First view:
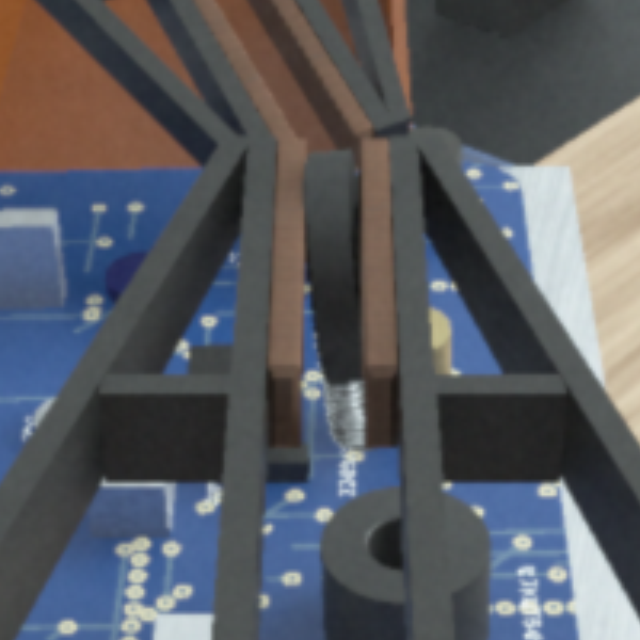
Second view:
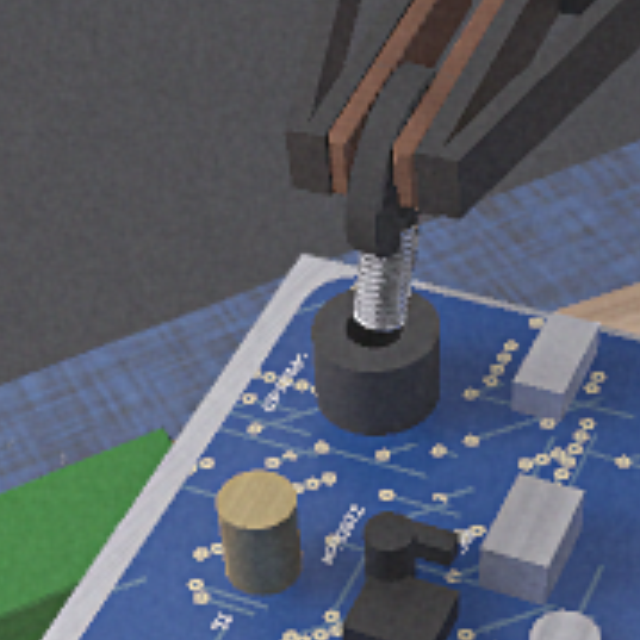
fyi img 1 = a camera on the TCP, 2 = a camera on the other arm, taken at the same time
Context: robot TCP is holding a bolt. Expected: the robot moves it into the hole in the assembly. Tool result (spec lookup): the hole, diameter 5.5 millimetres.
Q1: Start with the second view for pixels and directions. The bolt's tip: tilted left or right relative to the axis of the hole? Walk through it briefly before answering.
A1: Tip at (380, 315)
20 mm back along its center line: (405, 116)
If it were straight, that would be at (374, 126)
The difference has a component of 31.5 px right
At about 12.32 px/mm, that's 31.5 / 12.32 = 2.6 mm
Its back end leans asin(2.6 / 20) = 7° that way, so its tip points left
So: Left
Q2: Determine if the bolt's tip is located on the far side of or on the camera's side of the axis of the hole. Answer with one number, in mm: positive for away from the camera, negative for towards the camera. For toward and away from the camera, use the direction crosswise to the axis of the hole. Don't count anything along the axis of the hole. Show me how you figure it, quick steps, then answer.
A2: The second view: tip at (380, 315), hole at (375, 327)
The first view: tip at (364, 428), hole at (405, 542)
Let g be the gap along the axis, d the offset away from the second view's camera, and s the offset to the right in the second view
s ≈ 0.4 mm
In the second view it looks 1.0 mm out along the axis: 0.75 g + 0.66 d = 1.0
In the first view it looks 8.1 mm out along the axis: 0.74 g - 0.61 d - 0.28 s = 8.1
Solving: g = 6.4 mm, d = -5.7 mm
So: -5.7
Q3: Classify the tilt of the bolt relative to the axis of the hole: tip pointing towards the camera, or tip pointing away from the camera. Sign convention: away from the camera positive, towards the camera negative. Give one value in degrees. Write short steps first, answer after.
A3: Tip at (380, 315)
20 mm back along its center line: (405, 116)
If it were straight, that would be at (374, 126)
The difference has a component of 11.0 px away from the camera
At about 7.41 px/mm, that's 11.0 / 7.41 = 1.5 mm
Its back end leans asin(1.5 / 20) = 4° that way, so its tip points towards the camera
So: -4
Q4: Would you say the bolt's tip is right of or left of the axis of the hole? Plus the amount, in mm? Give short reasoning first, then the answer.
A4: Tip at (380, 315), hole at (375, 327)
Gap along the axis ≈ 6.4 mm
Pushed straight in, it lands at (381, 368)
Its miss has a component of 4.8 px right
Scale that way ≈ 10.7 px/mm
Offset = 4.8 / 10.7 = 0.4 mm
So: 0.4 mm right
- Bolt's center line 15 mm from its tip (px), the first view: (340, 274)
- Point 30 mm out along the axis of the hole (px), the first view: (399, 190)
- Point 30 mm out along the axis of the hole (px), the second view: (366, 47)
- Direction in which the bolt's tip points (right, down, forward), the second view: [-0.03, 0.66, 0.75]
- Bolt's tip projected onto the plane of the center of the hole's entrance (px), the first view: (366, 496)
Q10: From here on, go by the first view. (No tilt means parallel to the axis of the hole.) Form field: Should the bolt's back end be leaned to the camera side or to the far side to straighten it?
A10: The back end should be leaned 7° to the far side.
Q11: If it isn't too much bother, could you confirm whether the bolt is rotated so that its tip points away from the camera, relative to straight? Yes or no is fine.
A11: Yes
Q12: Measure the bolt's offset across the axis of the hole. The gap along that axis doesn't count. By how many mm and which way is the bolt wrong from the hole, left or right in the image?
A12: 2.8 mm left
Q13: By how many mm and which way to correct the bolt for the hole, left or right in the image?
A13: 2.8 mm right
